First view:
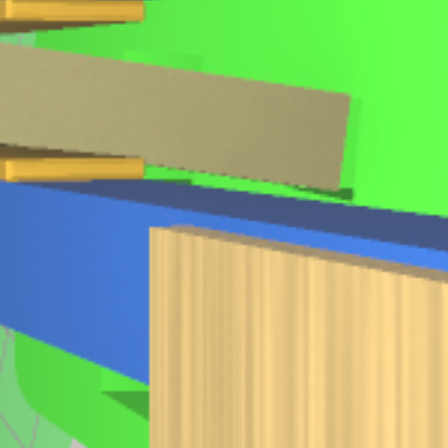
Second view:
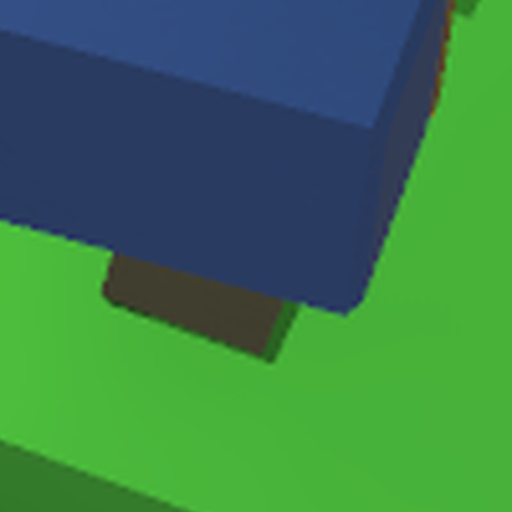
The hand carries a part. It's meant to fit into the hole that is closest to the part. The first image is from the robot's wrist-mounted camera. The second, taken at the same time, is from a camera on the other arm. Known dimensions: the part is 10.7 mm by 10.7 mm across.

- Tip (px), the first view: (315, 141)
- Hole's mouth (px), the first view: (320, 145)
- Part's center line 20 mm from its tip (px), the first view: (147, 116)
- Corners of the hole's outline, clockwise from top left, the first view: (290, 92), (361, 99), (352, 201), (283, 186)
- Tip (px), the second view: (208, 253)
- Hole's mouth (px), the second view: (221, 264)
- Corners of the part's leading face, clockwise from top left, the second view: (155, 153), (314, 213), (261, 355), (99, 294)
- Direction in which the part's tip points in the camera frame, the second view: [-0.11, 0.34, 0.93]
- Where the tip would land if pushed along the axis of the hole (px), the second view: (206, 266)
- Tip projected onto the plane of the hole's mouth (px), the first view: (325, 141)

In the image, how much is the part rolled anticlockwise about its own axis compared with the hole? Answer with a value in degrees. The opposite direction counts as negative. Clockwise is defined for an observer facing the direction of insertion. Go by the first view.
4

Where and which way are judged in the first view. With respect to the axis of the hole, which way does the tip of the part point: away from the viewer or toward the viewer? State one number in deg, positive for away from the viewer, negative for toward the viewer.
-7

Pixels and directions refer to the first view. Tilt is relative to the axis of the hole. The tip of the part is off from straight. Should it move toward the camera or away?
away

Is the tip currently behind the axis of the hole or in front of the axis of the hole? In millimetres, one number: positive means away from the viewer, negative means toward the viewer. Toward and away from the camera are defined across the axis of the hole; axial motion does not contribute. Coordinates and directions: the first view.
-1

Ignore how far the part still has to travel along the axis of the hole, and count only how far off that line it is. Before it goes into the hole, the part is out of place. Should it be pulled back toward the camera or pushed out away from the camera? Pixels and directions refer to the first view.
Pushed out
